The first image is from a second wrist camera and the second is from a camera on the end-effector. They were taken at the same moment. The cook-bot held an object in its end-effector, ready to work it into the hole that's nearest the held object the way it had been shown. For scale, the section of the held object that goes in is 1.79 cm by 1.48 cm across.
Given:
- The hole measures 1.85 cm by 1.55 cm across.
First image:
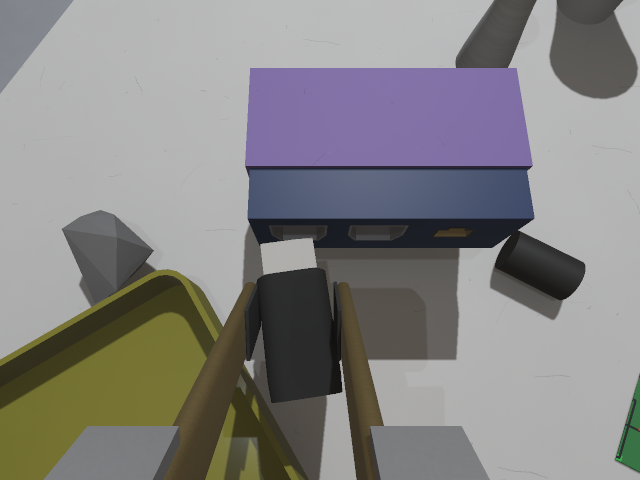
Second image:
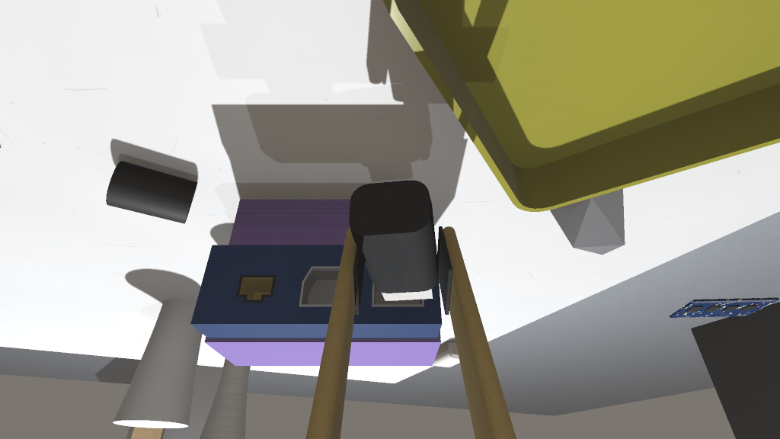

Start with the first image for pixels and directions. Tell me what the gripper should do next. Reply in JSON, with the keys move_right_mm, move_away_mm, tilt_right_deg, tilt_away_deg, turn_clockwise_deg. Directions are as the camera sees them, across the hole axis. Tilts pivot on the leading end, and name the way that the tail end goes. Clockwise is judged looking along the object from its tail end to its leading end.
{"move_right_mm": 4.0, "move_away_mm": 0.3, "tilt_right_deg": -8, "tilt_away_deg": 1, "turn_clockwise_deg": 0}
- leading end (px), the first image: (287, 246)
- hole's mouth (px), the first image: (298, 233)
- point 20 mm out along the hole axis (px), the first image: (298, 287)
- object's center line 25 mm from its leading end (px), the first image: (296, 316)
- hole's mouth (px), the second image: (397, 285)
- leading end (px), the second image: (408, 281)
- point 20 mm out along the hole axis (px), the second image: (398, 262)
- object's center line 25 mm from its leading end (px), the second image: (400, 251)
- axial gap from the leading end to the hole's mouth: 5.1 mm
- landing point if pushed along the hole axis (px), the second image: (407, 287)
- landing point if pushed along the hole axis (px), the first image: (288, 233)
